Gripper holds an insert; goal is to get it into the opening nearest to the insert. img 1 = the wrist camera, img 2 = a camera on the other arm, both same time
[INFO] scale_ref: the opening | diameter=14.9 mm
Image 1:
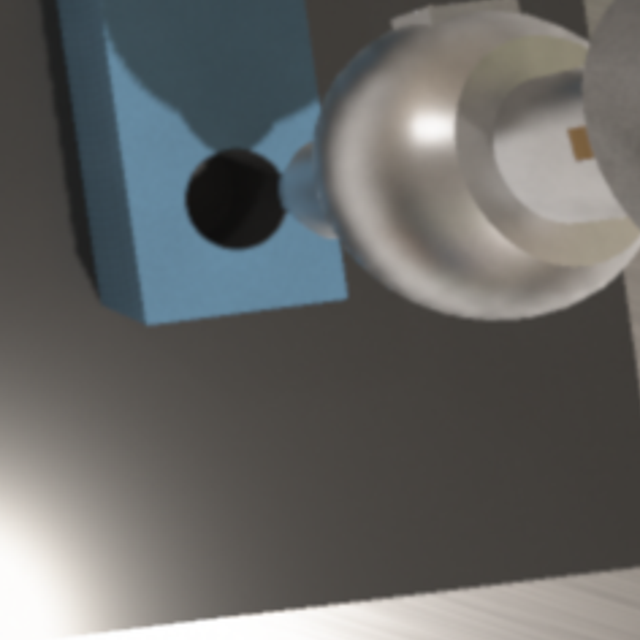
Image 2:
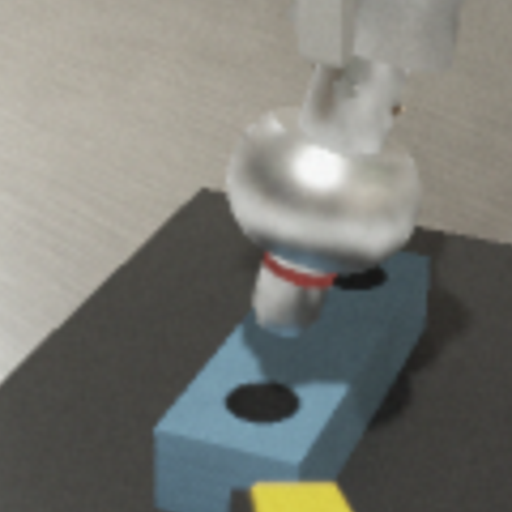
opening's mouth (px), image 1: [236, 199]
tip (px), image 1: [310, 192]
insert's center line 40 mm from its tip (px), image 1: [558, 149]
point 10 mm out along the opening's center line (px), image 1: [267, 204]
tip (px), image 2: [280, 324]
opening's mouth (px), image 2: [262, 402]
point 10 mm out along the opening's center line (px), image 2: [263, 359]
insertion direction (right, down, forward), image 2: [0.06, 0.85, 0.52]
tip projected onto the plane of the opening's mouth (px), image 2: [278, 400]
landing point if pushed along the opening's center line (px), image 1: [252, 184]

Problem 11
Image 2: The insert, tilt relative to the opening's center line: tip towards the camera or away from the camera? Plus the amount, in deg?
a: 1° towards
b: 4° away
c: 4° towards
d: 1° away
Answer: c

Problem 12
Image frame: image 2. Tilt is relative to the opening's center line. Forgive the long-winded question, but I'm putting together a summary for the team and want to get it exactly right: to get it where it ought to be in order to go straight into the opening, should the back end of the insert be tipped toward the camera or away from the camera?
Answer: Toward

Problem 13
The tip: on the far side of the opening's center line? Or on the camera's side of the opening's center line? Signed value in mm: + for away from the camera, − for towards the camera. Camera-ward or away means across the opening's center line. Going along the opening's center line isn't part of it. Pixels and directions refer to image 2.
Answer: 1

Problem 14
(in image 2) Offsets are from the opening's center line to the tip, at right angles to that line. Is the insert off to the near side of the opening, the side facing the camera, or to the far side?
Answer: far

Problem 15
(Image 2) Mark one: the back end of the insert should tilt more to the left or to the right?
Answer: left

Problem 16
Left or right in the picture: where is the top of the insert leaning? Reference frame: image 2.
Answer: Right
